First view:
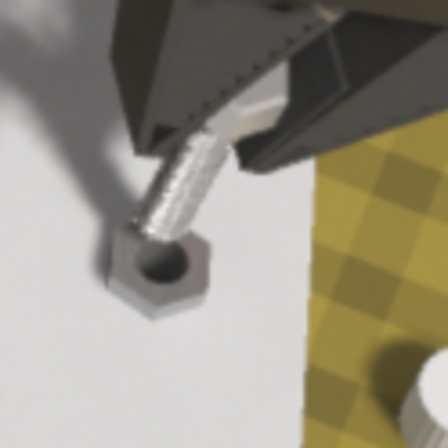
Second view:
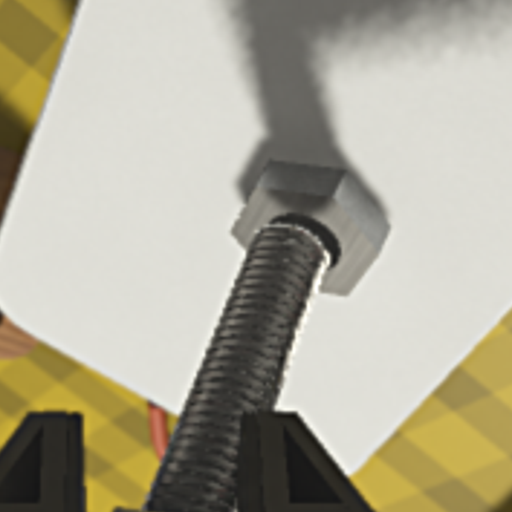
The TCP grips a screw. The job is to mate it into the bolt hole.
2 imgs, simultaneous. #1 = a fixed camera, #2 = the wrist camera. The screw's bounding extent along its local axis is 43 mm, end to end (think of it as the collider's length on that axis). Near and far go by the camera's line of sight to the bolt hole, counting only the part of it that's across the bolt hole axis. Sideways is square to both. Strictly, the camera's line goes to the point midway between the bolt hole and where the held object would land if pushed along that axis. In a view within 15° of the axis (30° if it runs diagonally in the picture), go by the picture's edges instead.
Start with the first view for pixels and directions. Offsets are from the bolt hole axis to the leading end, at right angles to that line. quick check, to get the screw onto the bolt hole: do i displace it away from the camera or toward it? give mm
toward the camera, 3.5 mm
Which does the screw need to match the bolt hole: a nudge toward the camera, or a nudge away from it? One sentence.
It needs a nudge toward the camera.
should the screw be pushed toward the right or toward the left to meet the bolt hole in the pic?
toward the right
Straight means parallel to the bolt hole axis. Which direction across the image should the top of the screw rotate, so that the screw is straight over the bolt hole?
Left
